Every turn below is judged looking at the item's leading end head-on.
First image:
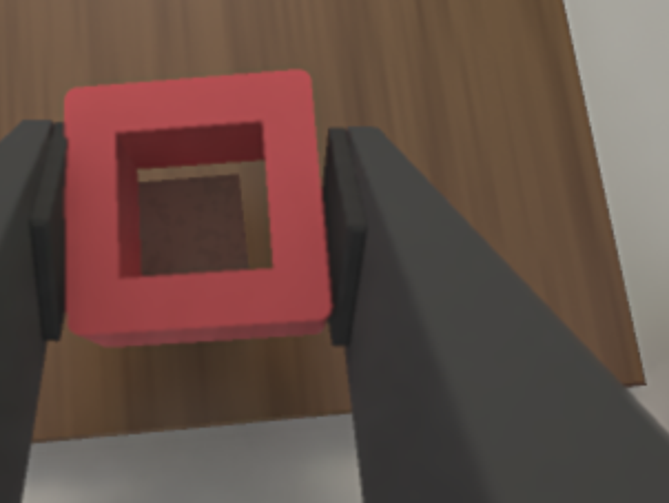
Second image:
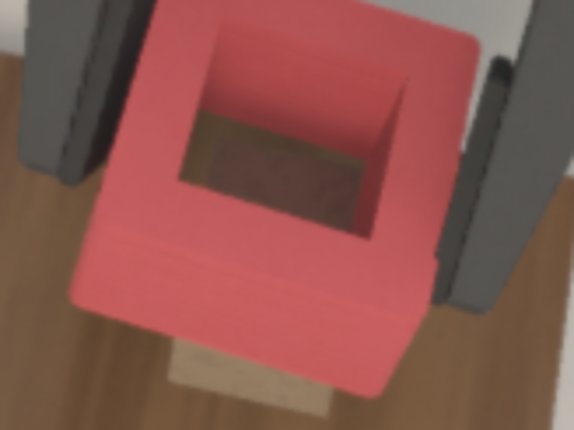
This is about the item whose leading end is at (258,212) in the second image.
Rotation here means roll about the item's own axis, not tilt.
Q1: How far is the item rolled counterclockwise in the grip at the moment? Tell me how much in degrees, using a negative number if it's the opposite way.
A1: -4
